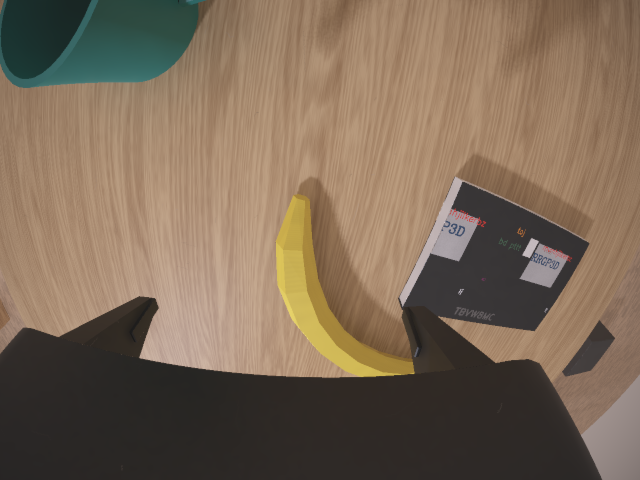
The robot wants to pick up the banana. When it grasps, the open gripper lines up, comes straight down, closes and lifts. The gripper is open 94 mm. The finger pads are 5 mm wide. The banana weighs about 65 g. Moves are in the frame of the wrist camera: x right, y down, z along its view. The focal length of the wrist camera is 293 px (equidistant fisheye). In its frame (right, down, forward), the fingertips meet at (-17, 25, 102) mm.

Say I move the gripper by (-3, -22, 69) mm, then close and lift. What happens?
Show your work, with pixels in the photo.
Open fingertips: (210, 244) and (366, 247)
Their height above the table: 7 mm
Way in: clear.
The fingers overlap it by 12 mm from their tips.
Width at the pads: 21 mm
Once gripped, the pads press on it about 5° from head-on.
Weight: about 65 g
Center of mass: (340, 330), 70 mm horizontally from the middle of where it's gripped
The pads can hold that.
Answer: It's held firmly, and lifts cleanly.

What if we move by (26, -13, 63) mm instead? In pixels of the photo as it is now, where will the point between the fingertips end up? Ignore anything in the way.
(335, 261)

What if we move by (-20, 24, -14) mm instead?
(213, 383)

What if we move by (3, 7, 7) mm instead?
(284, 324)

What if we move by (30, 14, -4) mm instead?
(356, 351)
